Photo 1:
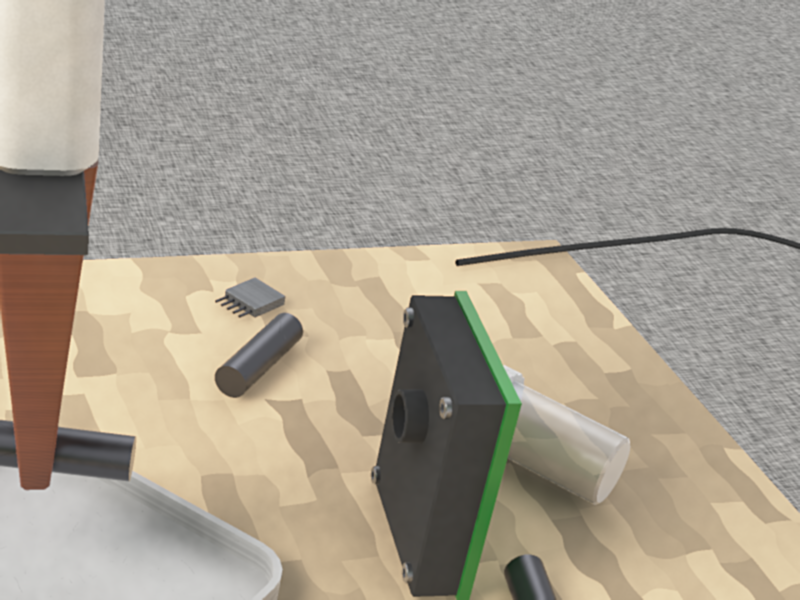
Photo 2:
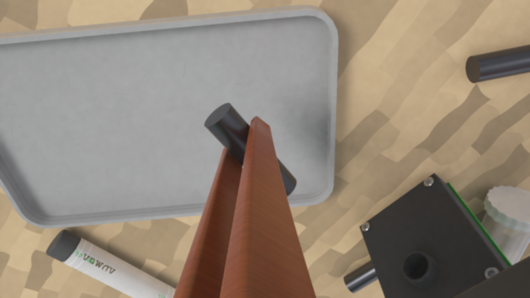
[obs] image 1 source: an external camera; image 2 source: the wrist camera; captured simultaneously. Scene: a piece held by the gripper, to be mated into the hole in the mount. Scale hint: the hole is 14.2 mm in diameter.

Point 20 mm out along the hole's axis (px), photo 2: (392, 249)
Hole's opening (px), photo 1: (398, 416)
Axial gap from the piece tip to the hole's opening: 84.4 mm

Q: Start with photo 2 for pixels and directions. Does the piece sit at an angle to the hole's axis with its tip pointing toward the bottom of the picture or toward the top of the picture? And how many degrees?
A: Down, 11 degrees

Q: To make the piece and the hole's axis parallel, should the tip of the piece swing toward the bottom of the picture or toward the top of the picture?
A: Up

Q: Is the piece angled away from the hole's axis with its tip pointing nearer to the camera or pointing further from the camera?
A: Further

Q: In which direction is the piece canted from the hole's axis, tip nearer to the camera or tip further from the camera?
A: Further
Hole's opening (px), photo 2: (415, 266)
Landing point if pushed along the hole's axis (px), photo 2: (393, 263)
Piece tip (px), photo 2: (284, 188)
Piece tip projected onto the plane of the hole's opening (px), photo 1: (401, 456)

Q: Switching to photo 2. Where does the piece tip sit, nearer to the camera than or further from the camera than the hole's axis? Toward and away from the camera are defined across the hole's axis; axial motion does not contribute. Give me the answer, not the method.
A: Further

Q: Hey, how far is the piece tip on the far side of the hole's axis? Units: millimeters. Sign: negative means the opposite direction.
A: 12.1
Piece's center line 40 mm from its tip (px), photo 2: (229, 128)
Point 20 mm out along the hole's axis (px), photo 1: (338, 416)
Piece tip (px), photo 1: (132, 458)
